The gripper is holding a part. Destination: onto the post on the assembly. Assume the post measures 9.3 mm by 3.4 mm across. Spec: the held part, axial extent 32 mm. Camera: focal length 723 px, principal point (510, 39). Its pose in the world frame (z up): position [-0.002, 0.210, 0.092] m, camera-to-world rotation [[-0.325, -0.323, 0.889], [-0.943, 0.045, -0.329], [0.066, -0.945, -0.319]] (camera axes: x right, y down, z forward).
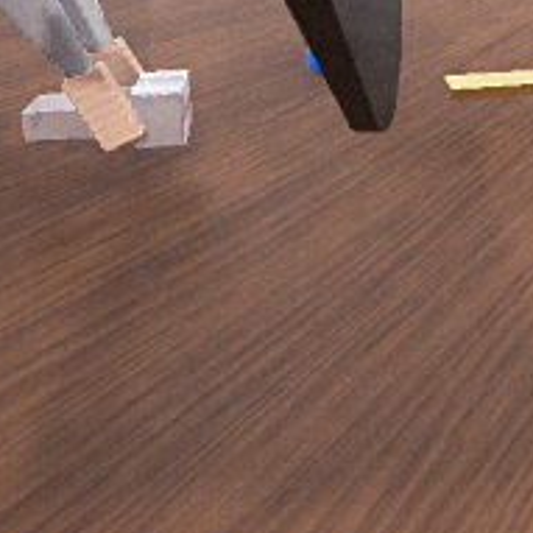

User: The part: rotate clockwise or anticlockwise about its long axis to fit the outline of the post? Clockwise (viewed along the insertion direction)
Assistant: Clockwise
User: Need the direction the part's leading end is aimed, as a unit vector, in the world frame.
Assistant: [0.00, -1.00, 0.00]
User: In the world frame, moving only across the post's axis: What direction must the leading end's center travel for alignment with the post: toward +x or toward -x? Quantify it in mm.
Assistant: 0.0 mm
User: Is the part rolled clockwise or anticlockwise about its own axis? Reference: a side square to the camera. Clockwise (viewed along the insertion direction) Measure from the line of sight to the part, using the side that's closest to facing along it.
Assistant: Clockwise
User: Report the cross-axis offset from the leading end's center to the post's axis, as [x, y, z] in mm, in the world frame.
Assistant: [0.0, 0.0, -0.1]
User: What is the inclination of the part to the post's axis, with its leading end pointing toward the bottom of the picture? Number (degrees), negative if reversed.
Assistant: 0
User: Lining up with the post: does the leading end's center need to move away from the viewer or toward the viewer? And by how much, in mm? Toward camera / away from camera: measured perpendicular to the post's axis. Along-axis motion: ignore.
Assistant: Can't tell exactly from this view: probably between 2.0 mm toward and 11.0 mm away. I'd look again from closer, or from another side.
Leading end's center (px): (186, 106)
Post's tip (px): (447, 88)
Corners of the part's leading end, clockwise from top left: (188, 69), (191, 120), (185, 146), (181, 90)
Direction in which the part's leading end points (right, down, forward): [0.94, -0.05, 0.33]
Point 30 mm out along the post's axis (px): (333, 96)
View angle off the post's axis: 76°
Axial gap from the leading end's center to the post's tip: 64.5 mm
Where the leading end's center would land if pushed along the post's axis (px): (447, 88)
